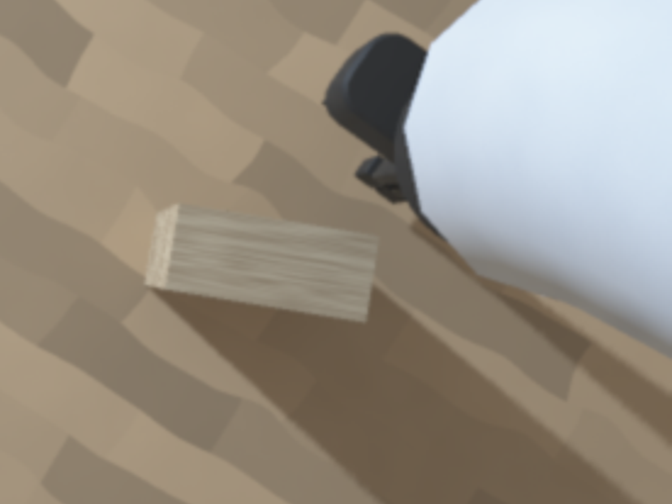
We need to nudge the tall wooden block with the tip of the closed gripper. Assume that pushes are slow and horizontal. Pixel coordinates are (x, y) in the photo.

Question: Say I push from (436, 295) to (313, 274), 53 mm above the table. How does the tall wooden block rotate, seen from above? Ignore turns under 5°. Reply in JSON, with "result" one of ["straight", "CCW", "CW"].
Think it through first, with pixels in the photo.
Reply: In the photo, it goes mostly left.
The center of mass is at (250, 262).
The push's line passes through the center of mass.
Pushing left, through the center of mass, slides it with almost no turn.
Answer: {"result": "straight"}
